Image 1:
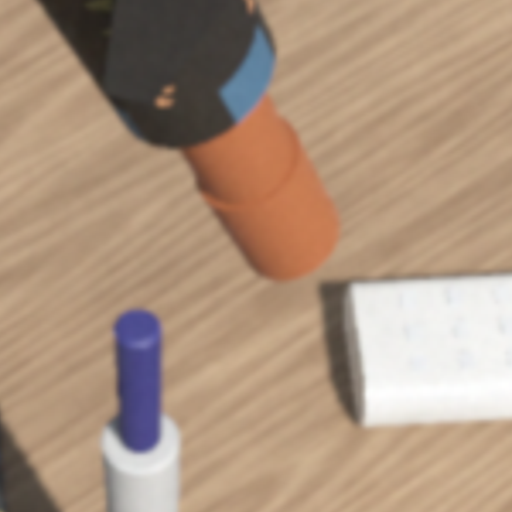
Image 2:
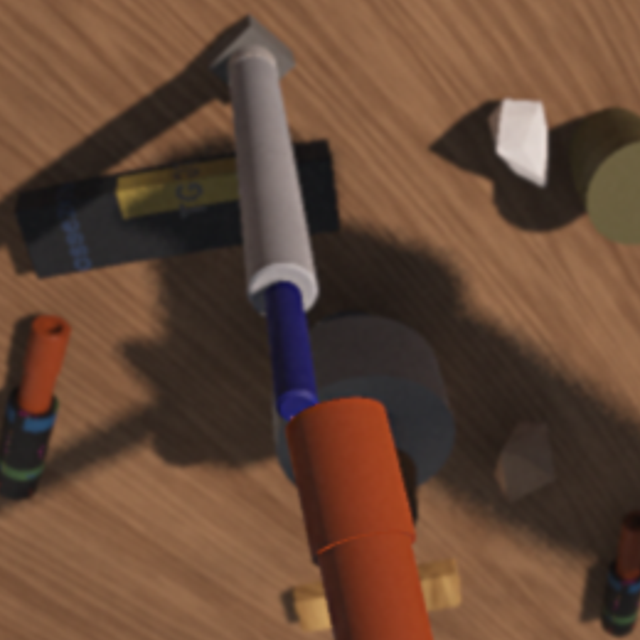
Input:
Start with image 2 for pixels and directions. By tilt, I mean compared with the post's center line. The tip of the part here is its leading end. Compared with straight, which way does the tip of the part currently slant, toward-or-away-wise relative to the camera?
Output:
Toward the camera
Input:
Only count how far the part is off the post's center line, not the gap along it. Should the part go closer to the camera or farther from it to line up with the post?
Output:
Farther
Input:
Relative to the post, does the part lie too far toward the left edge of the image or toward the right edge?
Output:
It lies too far toward the right edge.
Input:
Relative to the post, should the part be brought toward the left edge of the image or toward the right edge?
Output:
It should be brought toward the left edge.
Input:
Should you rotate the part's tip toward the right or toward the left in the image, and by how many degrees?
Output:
Toward the right, 4.4°
